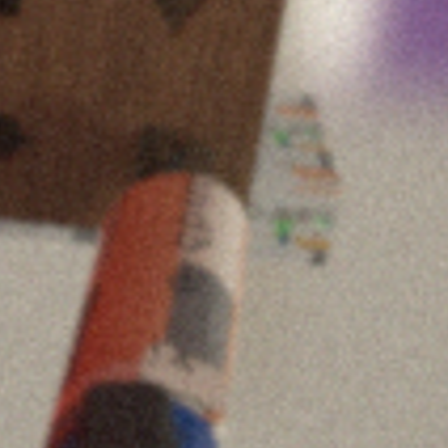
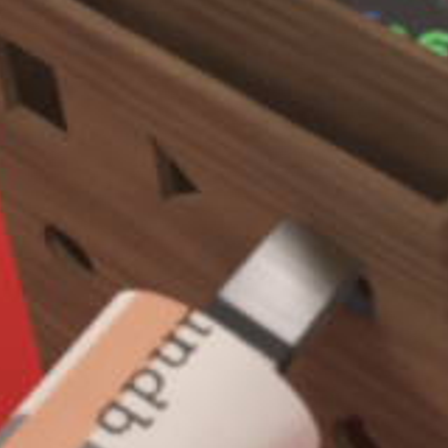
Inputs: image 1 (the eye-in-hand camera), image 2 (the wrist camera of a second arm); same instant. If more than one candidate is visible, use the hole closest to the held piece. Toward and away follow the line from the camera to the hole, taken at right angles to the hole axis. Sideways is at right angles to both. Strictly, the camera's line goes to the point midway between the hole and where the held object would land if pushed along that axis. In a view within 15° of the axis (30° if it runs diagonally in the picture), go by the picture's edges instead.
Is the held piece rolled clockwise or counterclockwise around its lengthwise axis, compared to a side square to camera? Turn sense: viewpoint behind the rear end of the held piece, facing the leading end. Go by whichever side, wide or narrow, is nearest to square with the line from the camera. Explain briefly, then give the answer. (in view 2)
Across its leading end, its midline runs from (285, 226) to (357, 273)
Square to the camera, that would run from (287, 221) to (355, 278)
So it's rolled about 14° counterclockwise
Final answer: counterclockwise
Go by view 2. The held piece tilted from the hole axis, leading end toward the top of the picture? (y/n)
yes
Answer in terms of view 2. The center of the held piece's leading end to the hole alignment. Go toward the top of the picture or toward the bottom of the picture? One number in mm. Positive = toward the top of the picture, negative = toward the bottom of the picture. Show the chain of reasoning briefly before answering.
Leading end at (321, 249), hole at (337, 280)
Gap along the axis ≈ 1.4 mm
Pushed straight in, it lands at (330, 242)
Its miss has a component of 34.5 px toward the top of the picture
Scale that way ≈ 9.36 px/mm
Offset = 34.5 / 9.36 = 3.7 mm
Final answer: -3.7
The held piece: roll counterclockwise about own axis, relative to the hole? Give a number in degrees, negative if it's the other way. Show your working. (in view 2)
Across its leading end, its midline runs from (285, 226) to (357, 273)
Matched to the hole, that would run from (286, 235) to (356, 264)
So it's rolled about 21° clockwise
Final answer: -21
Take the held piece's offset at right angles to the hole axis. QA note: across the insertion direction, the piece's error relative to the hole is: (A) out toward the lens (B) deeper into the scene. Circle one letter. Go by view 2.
A
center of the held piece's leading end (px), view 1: (188, 160)
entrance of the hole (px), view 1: (156, 154)
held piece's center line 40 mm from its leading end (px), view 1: (151, 349)
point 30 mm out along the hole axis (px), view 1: (160, 264)
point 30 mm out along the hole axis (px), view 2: (121, 440)
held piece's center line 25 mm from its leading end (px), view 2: (175, 423)
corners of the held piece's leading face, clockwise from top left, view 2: (287, 215), (359, 263), (354, 283), (283, 236)
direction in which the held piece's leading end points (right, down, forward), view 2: [0.54, -0.64, 0.54]
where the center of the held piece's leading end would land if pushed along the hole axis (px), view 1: (187, 155)
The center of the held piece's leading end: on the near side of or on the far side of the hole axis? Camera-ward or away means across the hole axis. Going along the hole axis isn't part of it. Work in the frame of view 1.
far side
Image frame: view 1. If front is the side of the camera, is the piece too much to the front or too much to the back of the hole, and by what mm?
Too much to the back, 0.7 mm.
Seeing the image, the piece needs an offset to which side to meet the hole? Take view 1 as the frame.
The left
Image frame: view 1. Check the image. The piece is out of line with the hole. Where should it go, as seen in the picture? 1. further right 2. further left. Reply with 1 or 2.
2
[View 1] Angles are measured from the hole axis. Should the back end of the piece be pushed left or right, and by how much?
Right, 10°
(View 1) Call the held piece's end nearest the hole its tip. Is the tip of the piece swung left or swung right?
It's swung right.
